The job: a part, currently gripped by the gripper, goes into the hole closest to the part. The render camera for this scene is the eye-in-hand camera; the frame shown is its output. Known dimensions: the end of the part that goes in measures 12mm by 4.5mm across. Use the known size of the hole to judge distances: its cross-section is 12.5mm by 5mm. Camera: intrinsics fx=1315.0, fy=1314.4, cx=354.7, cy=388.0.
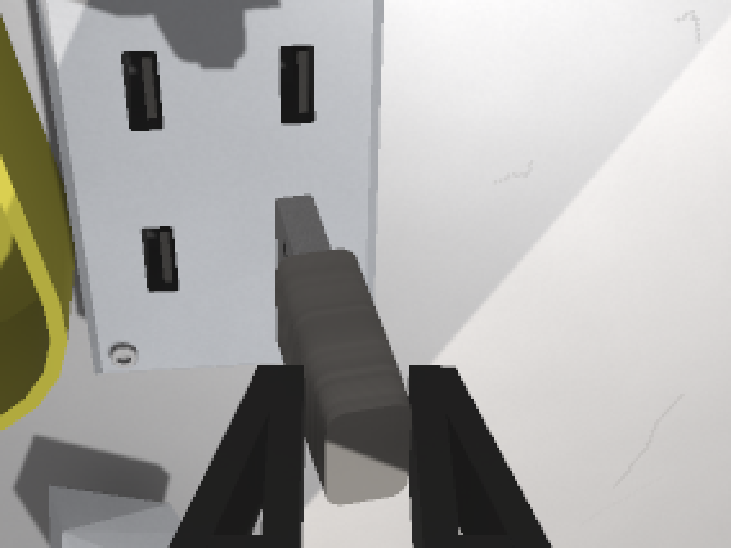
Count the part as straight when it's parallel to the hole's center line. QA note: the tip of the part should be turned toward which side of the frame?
Right
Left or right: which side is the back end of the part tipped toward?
Right
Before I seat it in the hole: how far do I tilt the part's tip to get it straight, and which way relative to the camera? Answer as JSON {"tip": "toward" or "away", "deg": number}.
{"tip": "away", "deg": 4}
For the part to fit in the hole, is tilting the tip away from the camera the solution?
Yes
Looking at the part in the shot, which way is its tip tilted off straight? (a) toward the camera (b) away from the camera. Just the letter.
a
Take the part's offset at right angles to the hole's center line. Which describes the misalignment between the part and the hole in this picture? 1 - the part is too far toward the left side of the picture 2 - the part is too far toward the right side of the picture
1
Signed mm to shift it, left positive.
-3.1 mm
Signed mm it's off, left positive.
3.1 mm
